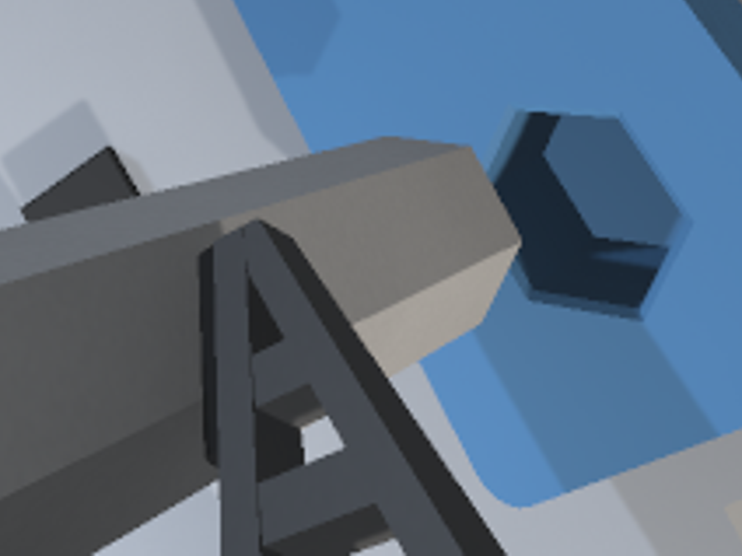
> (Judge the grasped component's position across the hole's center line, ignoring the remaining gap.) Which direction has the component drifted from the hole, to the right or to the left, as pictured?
It has drifted to the left.
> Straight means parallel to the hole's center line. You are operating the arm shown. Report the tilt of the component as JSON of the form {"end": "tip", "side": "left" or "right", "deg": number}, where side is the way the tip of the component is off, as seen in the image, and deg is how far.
{"end": "tip", "side": "right", "deg": 3}
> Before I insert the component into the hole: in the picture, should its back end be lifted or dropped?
Dropped
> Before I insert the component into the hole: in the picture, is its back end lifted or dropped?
Lifted
